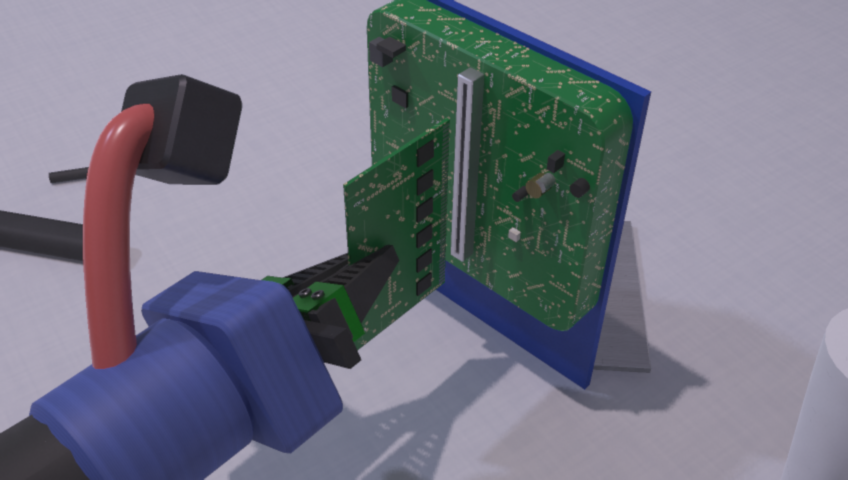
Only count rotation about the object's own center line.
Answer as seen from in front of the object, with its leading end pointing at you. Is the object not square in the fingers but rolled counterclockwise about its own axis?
Yes
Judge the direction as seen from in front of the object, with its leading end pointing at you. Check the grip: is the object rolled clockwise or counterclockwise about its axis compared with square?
Counterclockwise
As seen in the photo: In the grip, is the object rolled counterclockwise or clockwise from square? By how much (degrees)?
Clockwise, 30 deg
